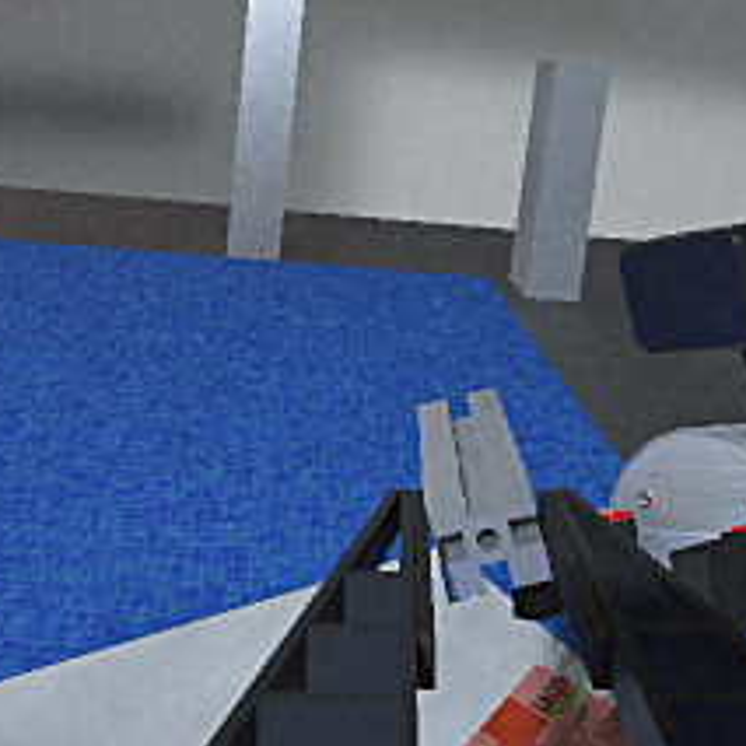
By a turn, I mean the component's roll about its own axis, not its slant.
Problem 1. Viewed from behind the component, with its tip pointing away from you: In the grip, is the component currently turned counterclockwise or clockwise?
counterclockwise
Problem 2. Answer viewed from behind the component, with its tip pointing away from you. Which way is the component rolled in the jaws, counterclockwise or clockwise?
counterclockwise
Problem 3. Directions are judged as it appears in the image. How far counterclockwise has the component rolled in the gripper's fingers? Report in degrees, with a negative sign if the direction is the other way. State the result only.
+13
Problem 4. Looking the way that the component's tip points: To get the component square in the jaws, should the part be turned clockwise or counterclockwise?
clockwise
